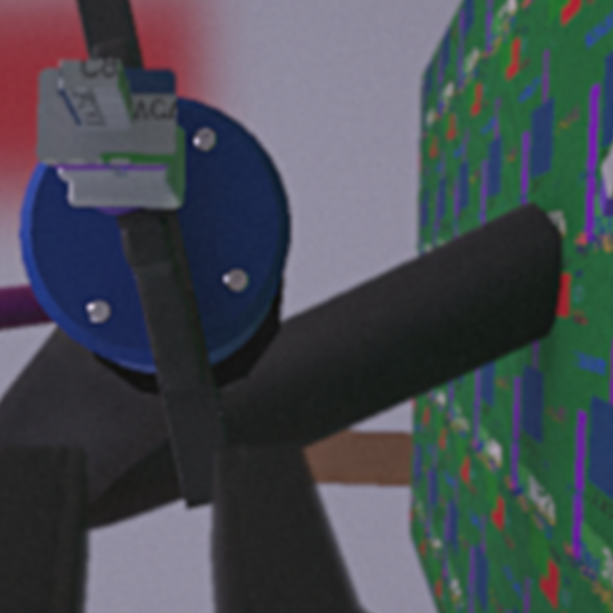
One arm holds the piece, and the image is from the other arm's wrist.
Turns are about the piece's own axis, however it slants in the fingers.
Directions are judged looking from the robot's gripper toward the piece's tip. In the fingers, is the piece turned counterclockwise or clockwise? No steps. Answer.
counterclockwise
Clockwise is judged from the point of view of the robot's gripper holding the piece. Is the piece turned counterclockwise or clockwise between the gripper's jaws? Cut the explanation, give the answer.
counterclockwise
